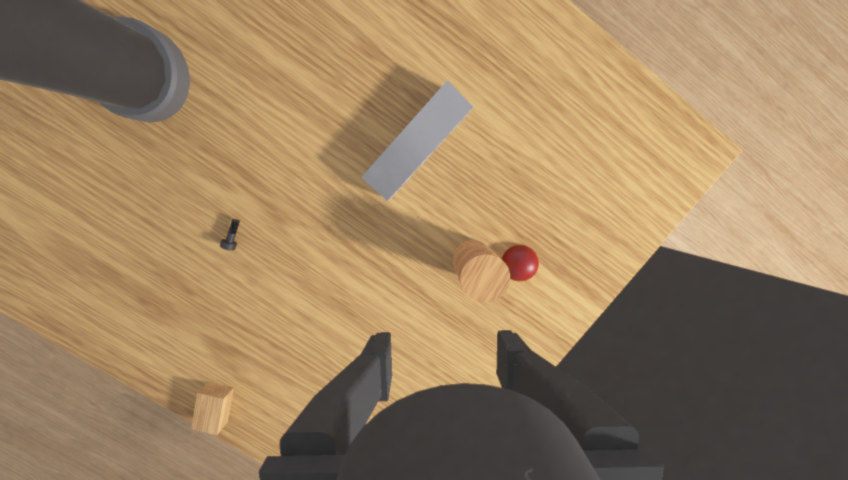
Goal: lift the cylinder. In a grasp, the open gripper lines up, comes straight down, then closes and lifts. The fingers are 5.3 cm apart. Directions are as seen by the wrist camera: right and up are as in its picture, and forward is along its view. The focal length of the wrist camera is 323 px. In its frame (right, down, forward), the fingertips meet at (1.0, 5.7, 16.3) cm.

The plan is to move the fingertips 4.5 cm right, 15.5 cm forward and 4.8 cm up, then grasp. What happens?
It's held firmly, and lifts cleanly.

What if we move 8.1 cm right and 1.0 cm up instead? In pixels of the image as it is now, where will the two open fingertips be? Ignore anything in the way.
(551, 335) and (656, 333)

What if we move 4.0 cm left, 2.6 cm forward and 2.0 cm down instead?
(328, 372) and (418, 370)
